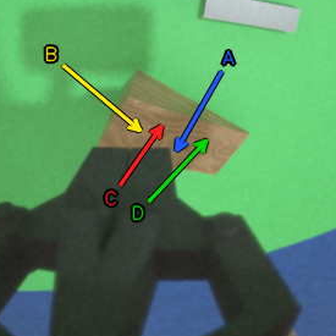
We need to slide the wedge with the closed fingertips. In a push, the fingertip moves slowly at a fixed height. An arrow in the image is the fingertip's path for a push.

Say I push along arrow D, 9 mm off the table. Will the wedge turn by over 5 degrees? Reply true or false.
true
